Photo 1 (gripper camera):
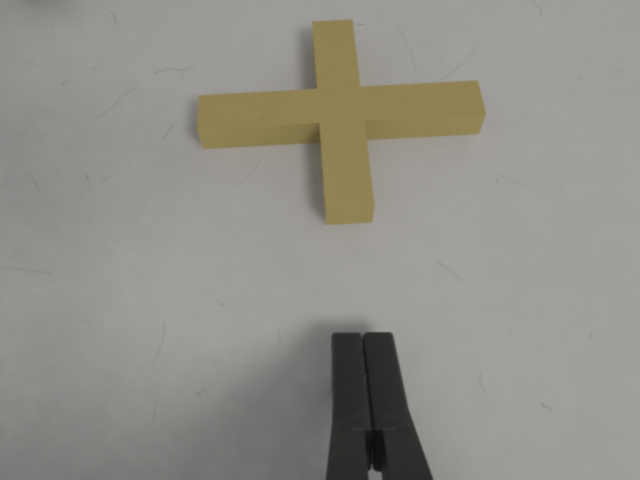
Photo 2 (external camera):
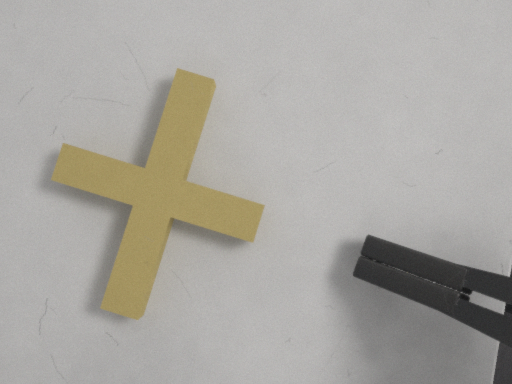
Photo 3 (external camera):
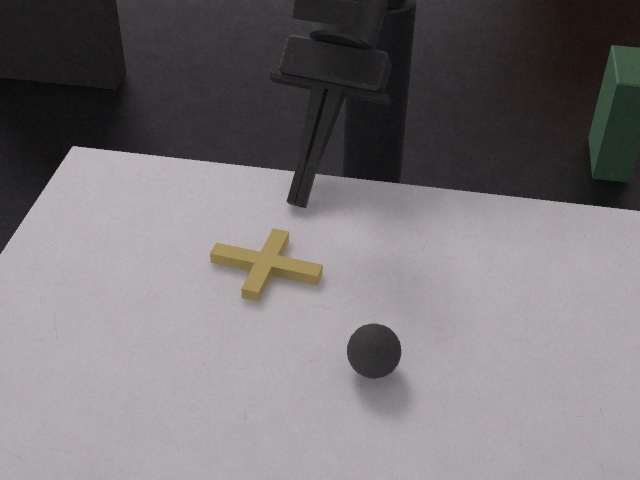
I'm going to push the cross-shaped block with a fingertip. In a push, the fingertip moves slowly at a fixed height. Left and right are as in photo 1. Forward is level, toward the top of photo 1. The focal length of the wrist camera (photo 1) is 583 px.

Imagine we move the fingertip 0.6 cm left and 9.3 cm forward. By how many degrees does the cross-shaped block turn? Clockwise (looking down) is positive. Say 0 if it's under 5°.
0
